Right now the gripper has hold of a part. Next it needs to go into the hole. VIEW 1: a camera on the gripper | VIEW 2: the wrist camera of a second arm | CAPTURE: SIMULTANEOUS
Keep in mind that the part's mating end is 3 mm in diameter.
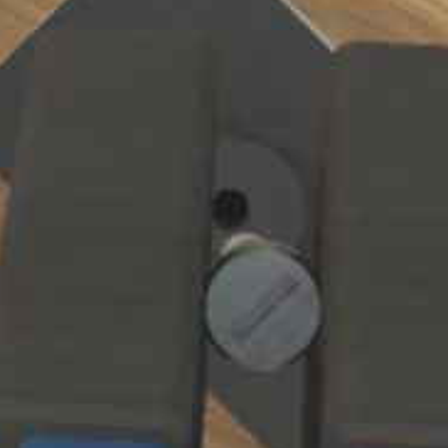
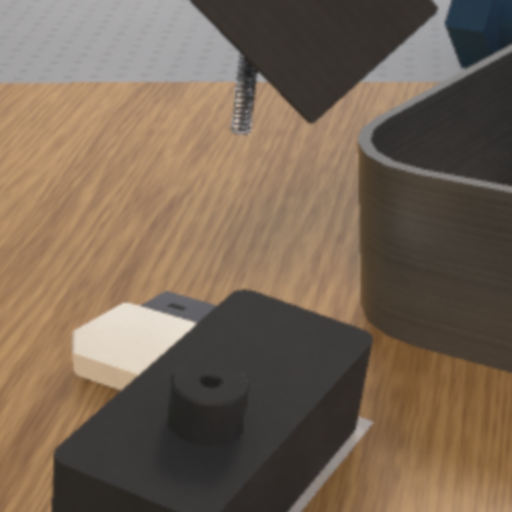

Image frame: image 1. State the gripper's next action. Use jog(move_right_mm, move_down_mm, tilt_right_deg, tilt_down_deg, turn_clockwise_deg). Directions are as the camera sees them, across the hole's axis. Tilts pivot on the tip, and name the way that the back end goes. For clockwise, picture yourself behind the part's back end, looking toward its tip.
jog(0.0, -0.1, 0, 0, 0)
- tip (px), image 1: [245, 257]
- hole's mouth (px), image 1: [230, 209]
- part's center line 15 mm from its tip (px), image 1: [254, 283]
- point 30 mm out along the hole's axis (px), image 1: [240, 239]
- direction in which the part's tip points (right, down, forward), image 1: [0.01, 0.04, 1.00]
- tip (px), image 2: [240, 131]
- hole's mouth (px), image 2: [210, 381]
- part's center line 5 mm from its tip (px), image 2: [244, 98]
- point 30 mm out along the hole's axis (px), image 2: [230, 209]
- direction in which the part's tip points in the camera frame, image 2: [-0.10, 0.82, 0.57]
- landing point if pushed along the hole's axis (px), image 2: [211, 381]
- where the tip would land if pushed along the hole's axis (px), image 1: [229, 210]

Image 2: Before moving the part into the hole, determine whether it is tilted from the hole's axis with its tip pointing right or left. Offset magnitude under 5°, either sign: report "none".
none
